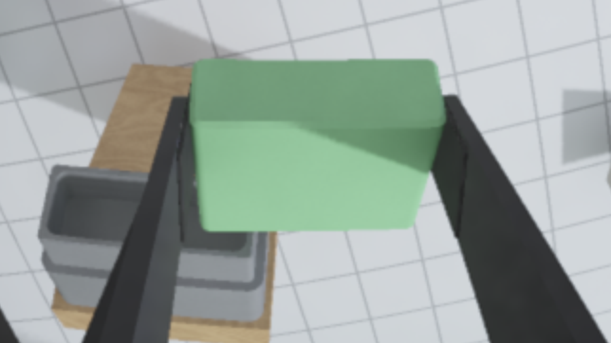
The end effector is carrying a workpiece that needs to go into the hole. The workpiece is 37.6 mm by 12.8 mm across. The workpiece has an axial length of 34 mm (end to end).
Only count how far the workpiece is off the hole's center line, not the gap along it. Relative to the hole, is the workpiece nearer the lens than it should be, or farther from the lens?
Nearer
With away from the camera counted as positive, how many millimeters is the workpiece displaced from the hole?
-6.3 mm
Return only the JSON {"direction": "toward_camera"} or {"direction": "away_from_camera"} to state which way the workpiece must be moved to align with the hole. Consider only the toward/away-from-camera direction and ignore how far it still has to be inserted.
{"direction": "away_from_camera"}
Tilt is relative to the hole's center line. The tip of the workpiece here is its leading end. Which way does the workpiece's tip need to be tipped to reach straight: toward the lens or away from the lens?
Away from the lens, by 5°.
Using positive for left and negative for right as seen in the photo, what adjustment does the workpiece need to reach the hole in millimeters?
+29.6 mm
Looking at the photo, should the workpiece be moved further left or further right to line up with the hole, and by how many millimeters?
Further left, 29.6 mm
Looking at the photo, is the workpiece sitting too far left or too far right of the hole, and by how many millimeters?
Too far right, 29.6 mm
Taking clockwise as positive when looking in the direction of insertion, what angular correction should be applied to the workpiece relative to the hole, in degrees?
4°
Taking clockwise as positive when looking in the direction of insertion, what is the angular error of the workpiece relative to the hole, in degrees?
-4°
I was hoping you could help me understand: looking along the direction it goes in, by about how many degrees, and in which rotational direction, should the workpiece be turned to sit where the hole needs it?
4° clockwise
